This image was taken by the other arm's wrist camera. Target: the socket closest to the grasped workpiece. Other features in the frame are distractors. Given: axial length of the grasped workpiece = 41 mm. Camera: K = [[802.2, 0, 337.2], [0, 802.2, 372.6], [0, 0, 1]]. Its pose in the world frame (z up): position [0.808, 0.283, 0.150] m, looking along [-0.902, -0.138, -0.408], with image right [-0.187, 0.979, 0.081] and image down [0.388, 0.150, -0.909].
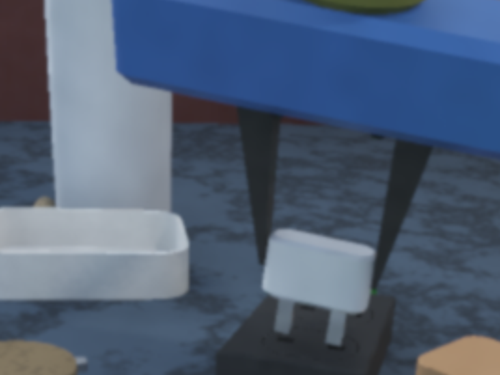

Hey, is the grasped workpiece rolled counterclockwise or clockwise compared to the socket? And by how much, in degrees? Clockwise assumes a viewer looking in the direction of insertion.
counterclockwise, 1°
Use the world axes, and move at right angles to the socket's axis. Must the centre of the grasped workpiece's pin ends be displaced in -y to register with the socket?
no
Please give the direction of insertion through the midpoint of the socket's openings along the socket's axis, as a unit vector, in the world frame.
[0.00, 0.00, -1.00]
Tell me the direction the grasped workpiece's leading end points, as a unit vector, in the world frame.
[0.00, -0.09, -1.00]
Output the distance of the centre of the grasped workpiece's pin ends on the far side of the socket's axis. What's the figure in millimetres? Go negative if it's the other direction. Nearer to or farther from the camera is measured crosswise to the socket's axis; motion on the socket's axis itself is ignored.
0
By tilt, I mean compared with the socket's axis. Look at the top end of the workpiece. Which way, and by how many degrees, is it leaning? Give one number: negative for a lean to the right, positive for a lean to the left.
-5°
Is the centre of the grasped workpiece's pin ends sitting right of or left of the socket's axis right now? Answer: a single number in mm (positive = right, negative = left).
-1
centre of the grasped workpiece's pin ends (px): (307, 337)
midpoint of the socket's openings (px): (310, 343)
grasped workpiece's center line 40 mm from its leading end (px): (323, 245)
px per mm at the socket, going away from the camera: 0.9
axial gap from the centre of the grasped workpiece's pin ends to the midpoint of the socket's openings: 3 mm
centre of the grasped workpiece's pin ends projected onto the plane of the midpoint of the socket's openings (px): (307, 343)
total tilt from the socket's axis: 5°
